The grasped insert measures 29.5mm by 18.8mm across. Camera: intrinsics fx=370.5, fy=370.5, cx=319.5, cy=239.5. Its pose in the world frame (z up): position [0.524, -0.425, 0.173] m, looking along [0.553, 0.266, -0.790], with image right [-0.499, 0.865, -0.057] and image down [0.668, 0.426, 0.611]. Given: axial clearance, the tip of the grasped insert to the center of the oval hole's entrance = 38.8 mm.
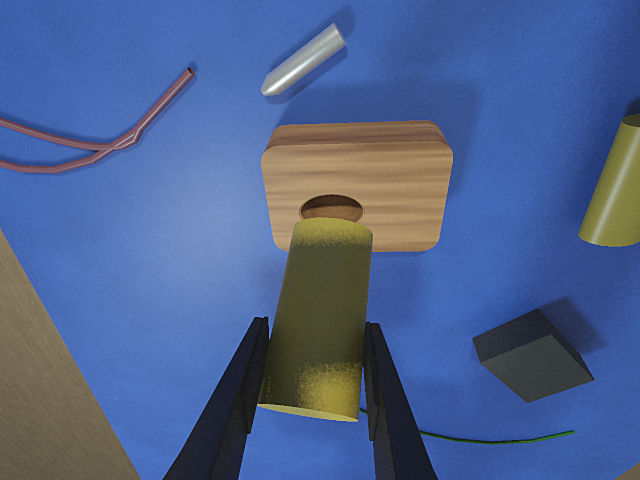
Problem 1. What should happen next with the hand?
Tilt the grasped insert's back end 5° right and 21° towards the camera, pivoting on its tip. Turn it 4° counterclockwise, as seen from its back end. Shift the grasped insert 1 mm left and 17 mm away from the camera. Then slide it straight in.
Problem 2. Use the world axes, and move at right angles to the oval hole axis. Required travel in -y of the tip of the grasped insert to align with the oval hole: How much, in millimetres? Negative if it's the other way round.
-7
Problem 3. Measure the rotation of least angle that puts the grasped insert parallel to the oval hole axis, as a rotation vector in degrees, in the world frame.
[6, -21, 0]
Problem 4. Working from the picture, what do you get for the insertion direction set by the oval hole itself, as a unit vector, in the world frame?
[0.00, 0.00, -1.00]
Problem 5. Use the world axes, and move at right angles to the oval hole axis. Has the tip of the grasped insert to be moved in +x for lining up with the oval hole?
yes
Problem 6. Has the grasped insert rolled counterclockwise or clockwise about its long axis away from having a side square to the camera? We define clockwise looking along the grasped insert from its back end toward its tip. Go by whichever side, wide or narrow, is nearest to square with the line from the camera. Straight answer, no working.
counterclockwise
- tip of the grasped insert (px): x=333, y=232
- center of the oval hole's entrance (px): x=331, y=213
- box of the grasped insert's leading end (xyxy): [294, 217, 372, 246]
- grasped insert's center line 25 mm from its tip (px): x=323, y=295
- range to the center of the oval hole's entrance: 17.9 cm
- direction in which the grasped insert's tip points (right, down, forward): [0.14, -0.85, 0.51]
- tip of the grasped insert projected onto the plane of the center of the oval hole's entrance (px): x=335, y=181
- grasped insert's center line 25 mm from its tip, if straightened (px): x=330, y=279
